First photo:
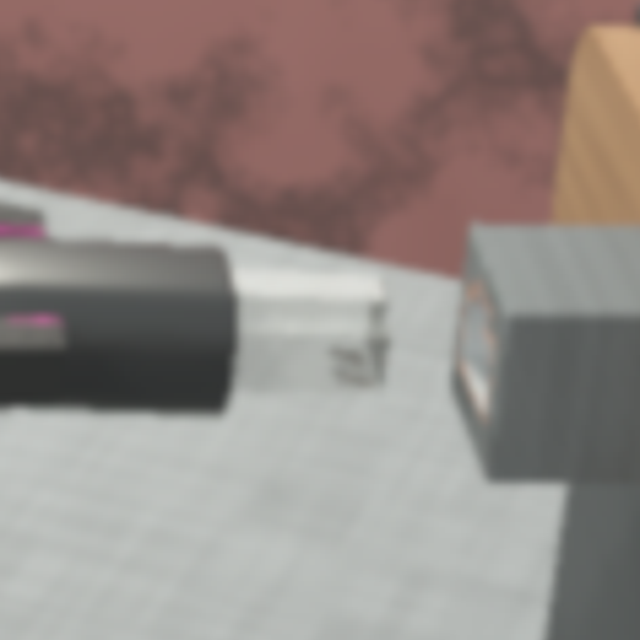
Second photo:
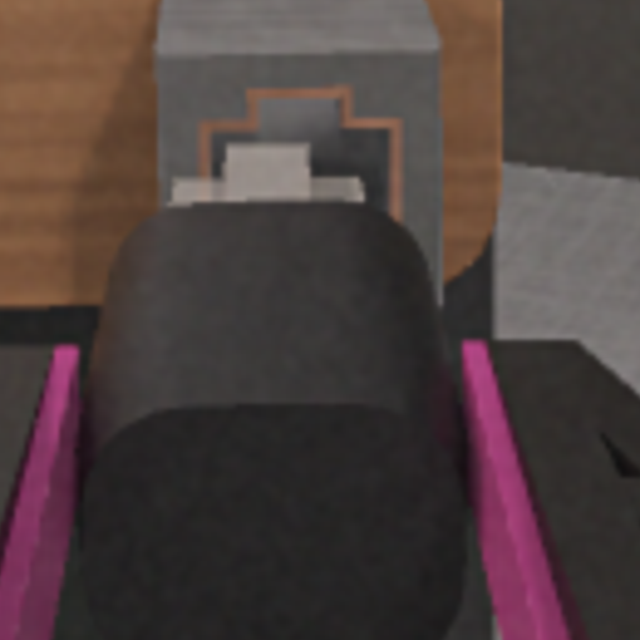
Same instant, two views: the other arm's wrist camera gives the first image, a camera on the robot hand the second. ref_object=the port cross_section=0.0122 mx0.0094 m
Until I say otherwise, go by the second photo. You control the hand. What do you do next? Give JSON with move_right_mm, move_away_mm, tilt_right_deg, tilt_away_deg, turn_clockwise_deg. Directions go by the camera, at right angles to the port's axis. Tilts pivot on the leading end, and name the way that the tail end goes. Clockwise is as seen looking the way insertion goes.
{"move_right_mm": 2.4, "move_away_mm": 0.3, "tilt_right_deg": 1, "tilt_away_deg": 2, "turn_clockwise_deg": 0}
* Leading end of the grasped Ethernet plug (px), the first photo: (377, 338)
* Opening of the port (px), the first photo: (476, 352)
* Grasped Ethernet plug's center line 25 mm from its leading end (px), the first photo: (122, 326)
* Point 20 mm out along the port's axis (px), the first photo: (272, 350)
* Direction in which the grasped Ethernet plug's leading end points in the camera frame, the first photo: [0.99, 0.04, 0.10]
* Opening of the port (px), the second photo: (300, 181)
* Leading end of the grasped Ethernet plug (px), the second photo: (267, 229)
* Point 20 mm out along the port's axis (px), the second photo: (313, 297)
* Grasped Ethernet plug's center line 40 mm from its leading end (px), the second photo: (273, 529)
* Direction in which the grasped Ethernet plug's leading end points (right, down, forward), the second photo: [0.01, -0.11, 0.99]
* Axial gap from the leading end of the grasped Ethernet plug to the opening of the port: 0.93 cm
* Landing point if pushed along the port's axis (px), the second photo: (265, 179)
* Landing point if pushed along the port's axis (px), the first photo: (472, 339)

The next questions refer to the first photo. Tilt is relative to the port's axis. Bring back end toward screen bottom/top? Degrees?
Toward screen bottom, 2°

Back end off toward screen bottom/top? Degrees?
Toward screen top, 2°
